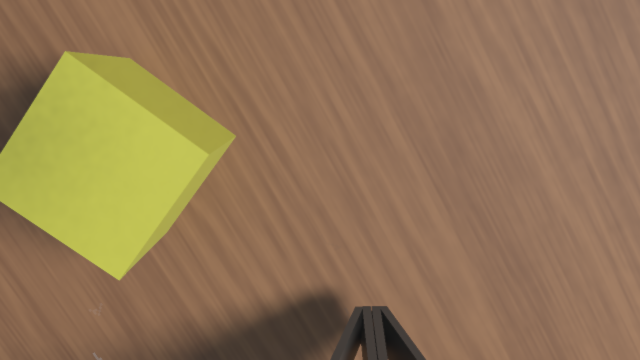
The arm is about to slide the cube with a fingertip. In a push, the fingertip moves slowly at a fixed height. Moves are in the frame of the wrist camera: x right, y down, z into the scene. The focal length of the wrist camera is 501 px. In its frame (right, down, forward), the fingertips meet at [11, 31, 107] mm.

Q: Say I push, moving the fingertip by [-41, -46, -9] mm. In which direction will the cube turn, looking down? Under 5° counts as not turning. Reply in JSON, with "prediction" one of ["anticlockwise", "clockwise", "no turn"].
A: {"prediction": "anticlockwise"}
